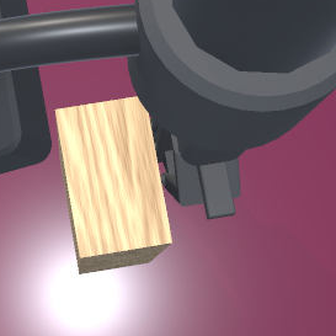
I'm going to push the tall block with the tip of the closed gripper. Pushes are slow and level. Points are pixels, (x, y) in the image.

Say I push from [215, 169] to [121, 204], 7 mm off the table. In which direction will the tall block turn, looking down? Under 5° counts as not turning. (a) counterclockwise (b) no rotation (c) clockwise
b
